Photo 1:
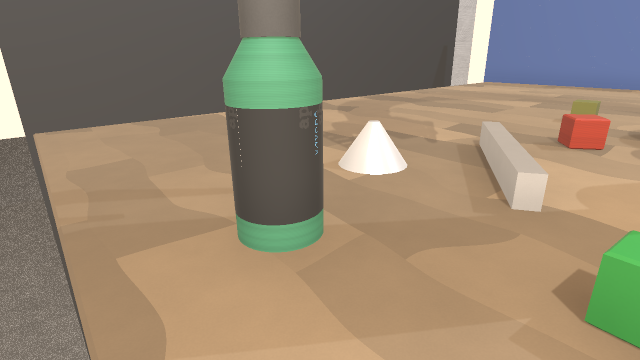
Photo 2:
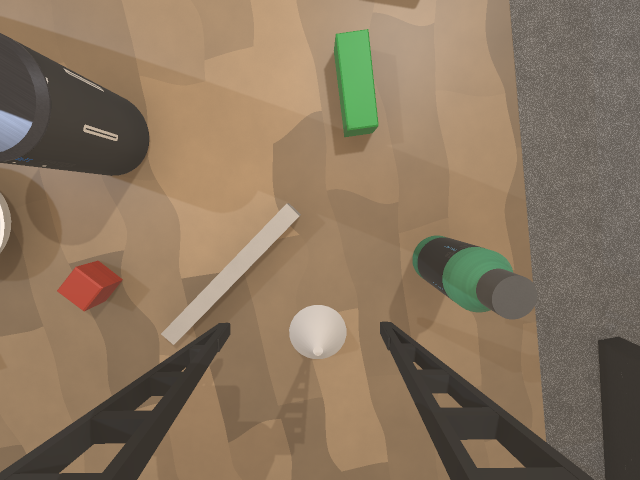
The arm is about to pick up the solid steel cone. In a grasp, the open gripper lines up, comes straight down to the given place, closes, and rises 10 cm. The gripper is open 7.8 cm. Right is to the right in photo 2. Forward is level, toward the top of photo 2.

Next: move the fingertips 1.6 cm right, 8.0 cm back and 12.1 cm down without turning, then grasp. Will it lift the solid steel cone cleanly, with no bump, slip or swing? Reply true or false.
false

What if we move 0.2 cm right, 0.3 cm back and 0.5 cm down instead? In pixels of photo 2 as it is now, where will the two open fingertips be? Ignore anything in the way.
(238, 330) and (382, 329)

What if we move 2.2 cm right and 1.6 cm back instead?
(273, 357) and (420, 356)

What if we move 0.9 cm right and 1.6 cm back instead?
(248, 357) and (395, 356)

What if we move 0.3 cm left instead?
(224, 328) and (373, 327)

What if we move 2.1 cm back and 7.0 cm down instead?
(258, 314) and (359, 313)

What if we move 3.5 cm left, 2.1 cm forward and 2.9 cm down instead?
(186, 274) and (313, 273)

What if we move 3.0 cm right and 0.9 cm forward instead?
(287, 311) and (437, 310)

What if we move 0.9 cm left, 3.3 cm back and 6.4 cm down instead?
(245, 332) and (348, 331)
